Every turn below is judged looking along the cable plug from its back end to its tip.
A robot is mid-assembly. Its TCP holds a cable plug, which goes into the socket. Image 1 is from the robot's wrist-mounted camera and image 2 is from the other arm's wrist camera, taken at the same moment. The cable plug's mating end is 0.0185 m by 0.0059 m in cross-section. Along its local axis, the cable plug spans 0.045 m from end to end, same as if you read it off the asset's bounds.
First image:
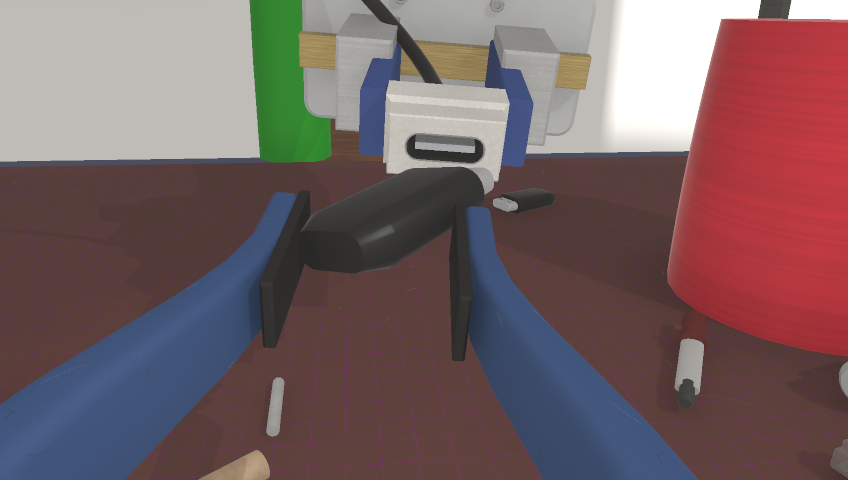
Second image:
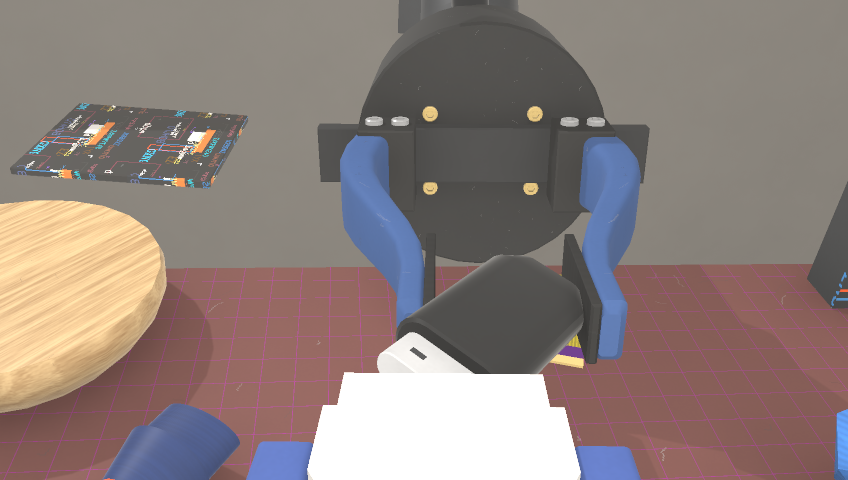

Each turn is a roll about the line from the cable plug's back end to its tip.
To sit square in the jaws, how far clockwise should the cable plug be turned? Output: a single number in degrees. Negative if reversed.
18.2
